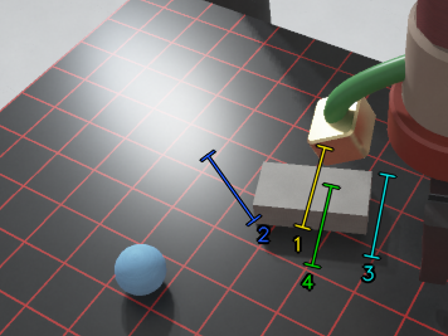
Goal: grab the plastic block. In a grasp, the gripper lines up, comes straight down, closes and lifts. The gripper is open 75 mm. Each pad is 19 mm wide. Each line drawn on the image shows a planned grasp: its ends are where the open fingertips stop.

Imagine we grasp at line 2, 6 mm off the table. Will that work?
No
